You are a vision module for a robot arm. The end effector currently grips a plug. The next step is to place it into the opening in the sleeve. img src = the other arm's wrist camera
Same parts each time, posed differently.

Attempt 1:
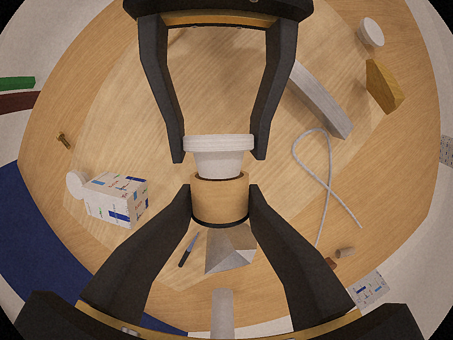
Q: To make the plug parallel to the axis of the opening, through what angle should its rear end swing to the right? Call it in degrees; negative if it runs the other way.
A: 0
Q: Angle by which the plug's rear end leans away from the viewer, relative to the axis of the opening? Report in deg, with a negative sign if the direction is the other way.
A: 0
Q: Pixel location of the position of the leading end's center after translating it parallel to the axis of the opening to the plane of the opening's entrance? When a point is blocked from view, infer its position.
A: (219, 174)

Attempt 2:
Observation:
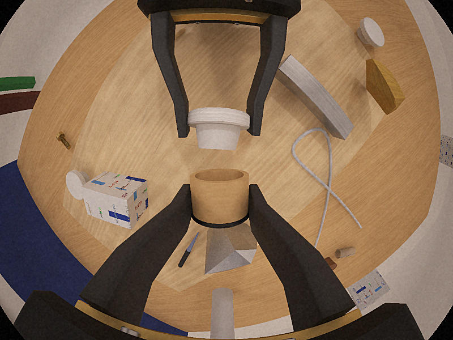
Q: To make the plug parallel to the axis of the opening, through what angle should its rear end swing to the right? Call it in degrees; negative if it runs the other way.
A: -5
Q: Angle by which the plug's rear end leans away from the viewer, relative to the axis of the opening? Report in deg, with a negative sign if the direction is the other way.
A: 4
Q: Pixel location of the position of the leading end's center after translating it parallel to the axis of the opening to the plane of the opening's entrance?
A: (217, 170)

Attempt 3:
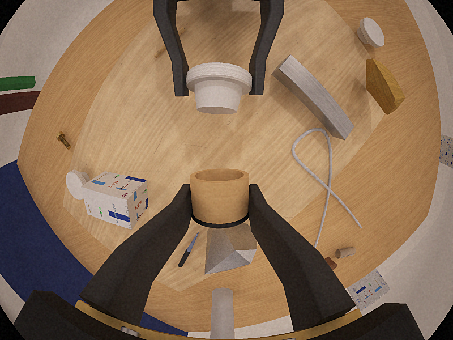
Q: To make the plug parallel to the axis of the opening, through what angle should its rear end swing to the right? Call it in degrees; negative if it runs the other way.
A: -5
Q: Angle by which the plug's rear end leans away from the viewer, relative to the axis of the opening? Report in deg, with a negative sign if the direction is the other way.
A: 2
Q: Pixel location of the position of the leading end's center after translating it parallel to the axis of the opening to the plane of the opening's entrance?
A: (218, 172)

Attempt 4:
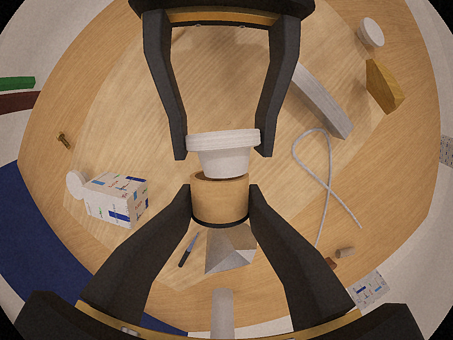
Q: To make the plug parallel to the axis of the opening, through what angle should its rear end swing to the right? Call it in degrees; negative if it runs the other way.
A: 4
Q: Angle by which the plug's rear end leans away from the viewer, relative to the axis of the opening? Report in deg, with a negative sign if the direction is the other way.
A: 0
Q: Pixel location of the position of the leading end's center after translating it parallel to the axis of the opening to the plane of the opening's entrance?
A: (226, 176)

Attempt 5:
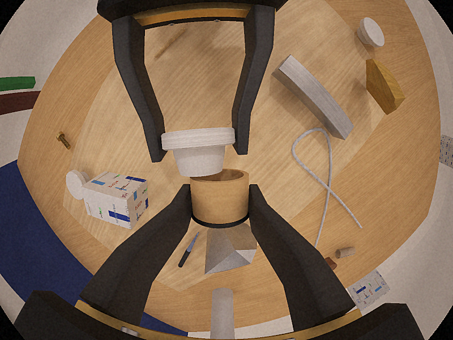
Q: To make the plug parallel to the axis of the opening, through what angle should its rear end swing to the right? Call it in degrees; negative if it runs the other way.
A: 2
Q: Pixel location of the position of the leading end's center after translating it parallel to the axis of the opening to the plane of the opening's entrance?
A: (201, 176)

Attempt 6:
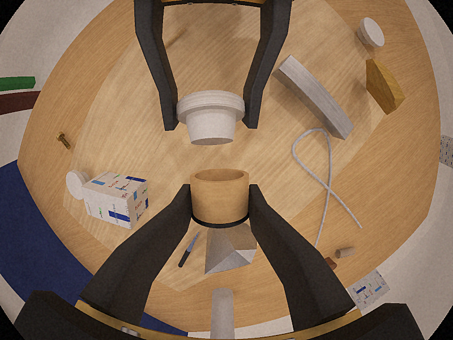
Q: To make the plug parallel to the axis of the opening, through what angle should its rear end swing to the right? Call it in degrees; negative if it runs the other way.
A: 1
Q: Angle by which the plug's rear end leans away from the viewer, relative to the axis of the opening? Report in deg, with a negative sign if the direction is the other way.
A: 12
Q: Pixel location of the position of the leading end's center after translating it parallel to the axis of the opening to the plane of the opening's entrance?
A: (213, 174)

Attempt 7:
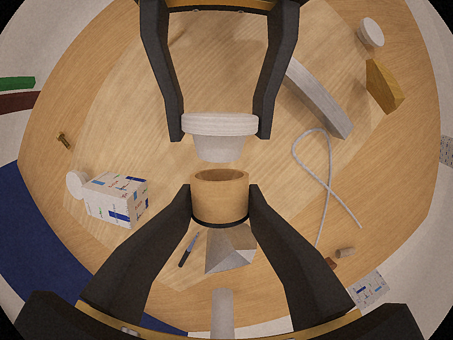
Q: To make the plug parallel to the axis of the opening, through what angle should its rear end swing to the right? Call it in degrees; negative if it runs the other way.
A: -3
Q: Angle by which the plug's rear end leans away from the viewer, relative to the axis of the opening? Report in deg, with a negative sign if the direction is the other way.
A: -12
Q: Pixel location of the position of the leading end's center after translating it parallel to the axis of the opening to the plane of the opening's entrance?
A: (219, 175)
